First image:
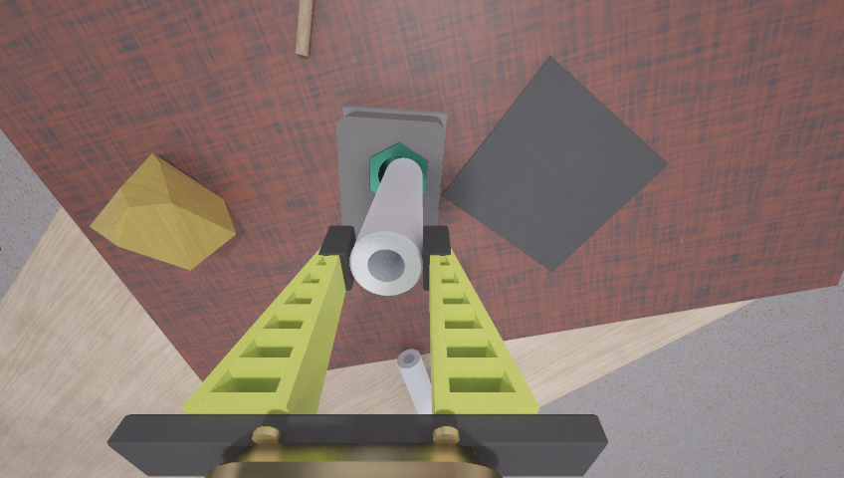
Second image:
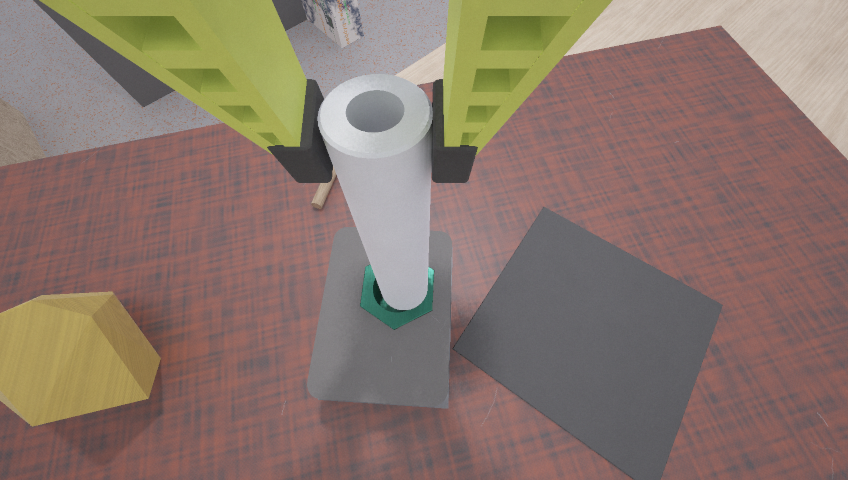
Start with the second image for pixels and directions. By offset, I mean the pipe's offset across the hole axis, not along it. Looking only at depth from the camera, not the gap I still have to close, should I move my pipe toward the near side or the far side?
Toward the far side.
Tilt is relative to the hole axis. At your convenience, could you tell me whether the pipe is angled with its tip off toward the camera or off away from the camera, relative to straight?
Toward
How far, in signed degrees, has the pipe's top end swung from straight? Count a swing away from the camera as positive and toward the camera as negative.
+2°
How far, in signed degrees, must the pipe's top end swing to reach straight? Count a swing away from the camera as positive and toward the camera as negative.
-2°
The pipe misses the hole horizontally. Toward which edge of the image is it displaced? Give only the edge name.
right
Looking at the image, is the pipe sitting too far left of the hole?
No
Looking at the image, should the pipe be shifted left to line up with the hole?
Yes
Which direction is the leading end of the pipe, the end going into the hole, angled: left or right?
left
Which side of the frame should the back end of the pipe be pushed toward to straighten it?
Left
